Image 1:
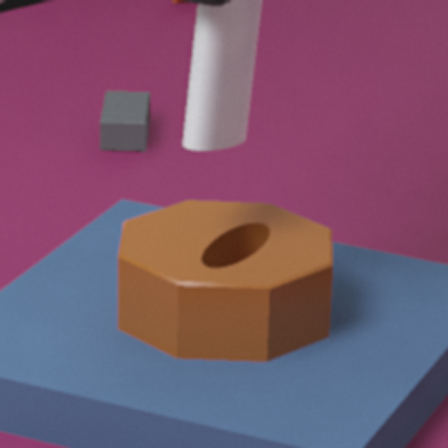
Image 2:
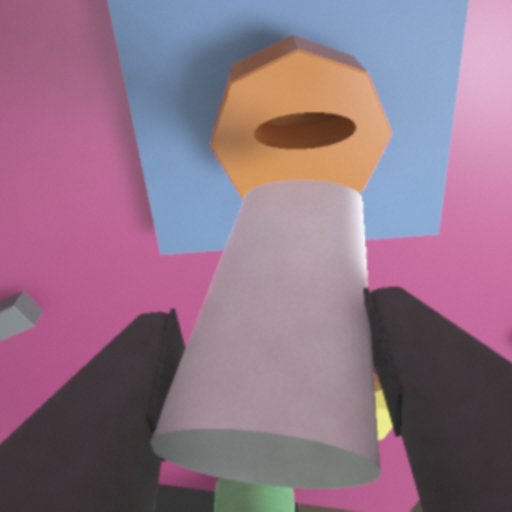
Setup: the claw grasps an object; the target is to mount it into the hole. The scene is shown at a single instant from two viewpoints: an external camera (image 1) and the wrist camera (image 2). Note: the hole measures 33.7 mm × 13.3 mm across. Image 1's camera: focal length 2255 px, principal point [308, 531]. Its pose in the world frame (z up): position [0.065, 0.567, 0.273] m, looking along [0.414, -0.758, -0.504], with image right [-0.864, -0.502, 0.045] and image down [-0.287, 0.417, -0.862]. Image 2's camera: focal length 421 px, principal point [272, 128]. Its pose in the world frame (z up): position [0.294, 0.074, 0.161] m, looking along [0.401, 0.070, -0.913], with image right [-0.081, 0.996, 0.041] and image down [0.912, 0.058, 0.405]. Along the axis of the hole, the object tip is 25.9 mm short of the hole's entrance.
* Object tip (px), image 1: [214, 141]
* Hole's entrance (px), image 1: [236, 244]
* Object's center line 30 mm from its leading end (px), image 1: [228, 24]
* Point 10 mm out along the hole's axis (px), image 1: [237, 209]
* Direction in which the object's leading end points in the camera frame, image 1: [-0.13, 0.93, 0.34]
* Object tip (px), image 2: [301, 199]
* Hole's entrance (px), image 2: [305, 131]
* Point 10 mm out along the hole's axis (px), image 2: [308, 144]
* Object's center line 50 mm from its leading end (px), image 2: [275, 361]
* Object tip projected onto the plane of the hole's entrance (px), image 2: [293, 155]
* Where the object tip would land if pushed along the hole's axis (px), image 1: [212, 233]
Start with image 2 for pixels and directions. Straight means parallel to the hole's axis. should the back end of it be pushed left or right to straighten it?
right
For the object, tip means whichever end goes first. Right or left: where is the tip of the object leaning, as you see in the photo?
right
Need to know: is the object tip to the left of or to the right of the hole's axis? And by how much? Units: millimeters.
Left, 5.6 mm
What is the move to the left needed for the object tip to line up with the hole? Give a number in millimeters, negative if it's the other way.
-5.6
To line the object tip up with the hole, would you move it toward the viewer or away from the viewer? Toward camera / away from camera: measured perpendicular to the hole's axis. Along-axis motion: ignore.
Toward
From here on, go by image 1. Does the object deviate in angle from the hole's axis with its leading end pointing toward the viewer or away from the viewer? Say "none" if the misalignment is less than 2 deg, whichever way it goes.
Toward
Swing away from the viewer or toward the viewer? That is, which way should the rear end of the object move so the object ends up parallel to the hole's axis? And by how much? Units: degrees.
Toward, 10 deg
